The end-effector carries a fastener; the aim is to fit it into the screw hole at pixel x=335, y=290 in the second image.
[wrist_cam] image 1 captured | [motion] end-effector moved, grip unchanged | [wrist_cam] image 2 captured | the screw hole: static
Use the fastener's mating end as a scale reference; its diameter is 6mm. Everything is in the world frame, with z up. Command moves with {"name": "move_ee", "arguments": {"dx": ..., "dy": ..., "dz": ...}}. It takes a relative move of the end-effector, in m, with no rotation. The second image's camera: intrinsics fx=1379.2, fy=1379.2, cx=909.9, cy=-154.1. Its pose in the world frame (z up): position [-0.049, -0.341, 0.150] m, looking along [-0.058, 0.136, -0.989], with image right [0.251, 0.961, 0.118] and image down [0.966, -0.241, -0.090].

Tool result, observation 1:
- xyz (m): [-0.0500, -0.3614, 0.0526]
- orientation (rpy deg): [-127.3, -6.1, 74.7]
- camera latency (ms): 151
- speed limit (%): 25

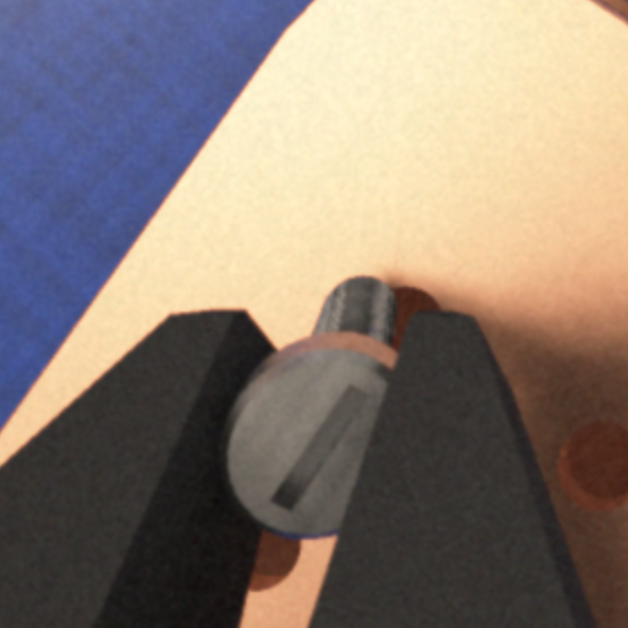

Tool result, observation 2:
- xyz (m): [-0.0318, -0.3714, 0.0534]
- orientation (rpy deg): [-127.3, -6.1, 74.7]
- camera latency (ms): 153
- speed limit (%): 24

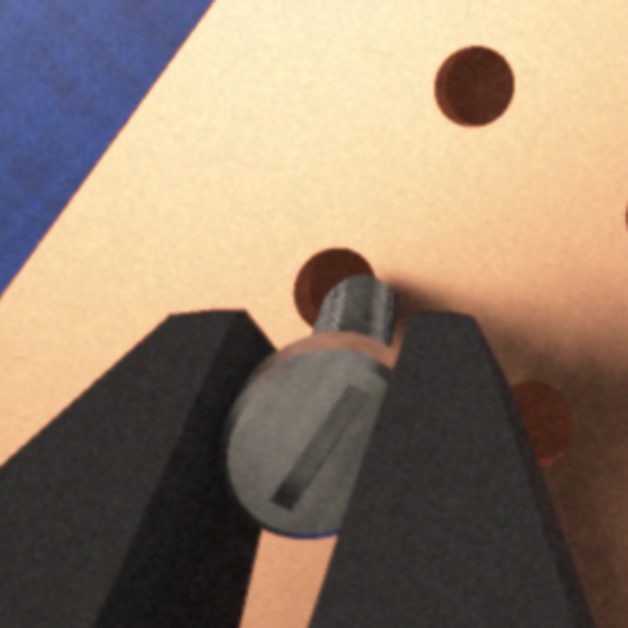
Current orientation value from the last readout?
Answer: [-127.3, -6.1, 74.7]
